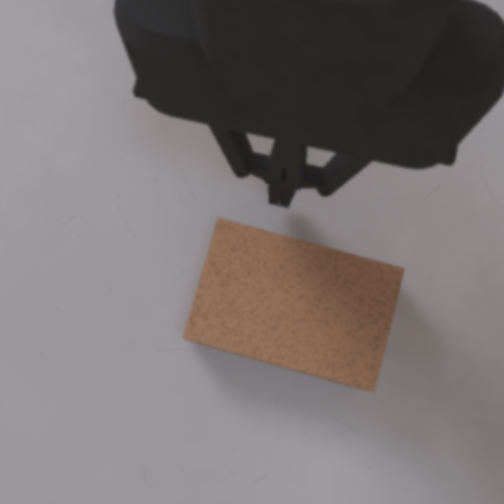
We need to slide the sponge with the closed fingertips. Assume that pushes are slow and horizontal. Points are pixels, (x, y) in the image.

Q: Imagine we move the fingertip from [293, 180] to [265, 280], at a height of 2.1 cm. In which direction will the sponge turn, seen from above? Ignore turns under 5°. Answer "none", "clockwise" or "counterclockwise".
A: counterclockwise
